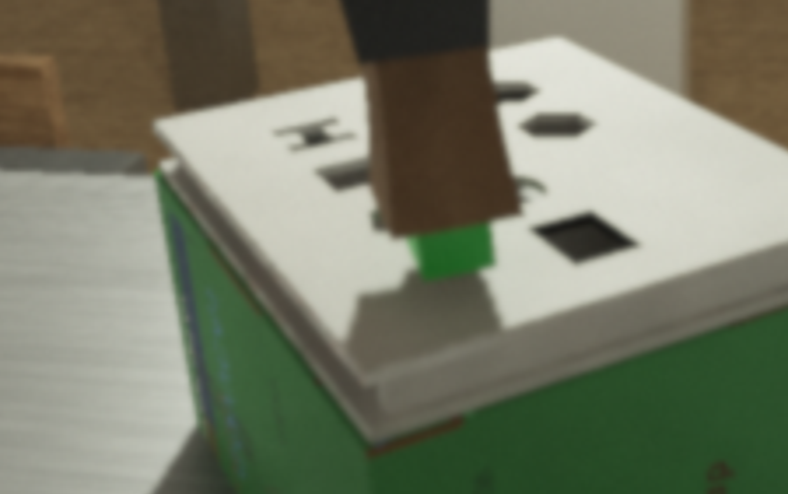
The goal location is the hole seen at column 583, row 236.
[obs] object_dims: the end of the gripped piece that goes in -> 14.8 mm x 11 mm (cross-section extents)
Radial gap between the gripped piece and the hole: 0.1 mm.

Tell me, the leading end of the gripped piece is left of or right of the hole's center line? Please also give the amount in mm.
20.4 mm left
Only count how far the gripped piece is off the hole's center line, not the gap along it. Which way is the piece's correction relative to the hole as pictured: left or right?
Right
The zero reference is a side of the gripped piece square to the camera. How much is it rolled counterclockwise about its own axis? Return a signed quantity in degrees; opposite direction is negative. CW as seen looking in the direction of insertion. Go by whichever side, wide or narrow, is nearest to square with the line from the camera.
7
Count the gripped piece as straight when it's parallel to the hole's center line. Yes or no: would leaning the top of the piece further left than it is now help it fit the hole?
no
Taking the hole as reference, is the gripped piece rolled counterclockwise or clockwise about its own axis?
Clockwise
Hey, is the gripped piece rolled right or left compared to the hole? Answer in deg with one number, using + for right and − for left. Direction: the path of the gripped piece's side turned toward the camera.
-14
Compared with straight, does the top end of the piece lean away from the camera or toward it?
away
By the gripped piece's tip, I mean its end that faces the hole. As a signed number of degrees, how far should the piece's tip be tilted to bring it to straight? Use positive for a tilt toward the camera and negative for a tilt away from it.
-6°
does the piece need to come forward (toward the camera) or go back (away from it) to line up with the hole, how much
back, 10.6 mm
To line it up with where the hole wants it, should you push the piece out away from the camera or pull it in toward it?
Push out
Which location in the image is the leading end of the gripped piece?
(451,259)
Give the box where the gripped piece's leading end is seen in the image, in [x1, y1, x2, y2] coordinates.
[410, 238, 495, 281]
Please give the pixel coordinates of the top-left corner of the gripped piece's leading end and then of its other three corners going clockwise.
(410,251), (476,238), (495,267), (424,281)
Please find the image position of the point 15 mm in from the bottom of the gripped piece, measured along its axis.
(437,163)
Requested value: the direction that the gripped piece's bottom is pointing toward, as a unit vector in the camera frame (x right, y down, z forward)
[0.11, 0.95, 0.29]
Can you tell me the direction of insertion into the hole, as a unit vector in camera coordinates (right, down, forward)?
[0.04, 0.92, 0.39]
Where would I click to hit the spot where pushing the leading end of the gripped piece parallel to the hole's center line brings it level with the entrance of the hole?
(452,275)
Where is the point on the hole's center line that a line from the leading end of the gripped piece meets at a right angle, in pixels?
(583,221)
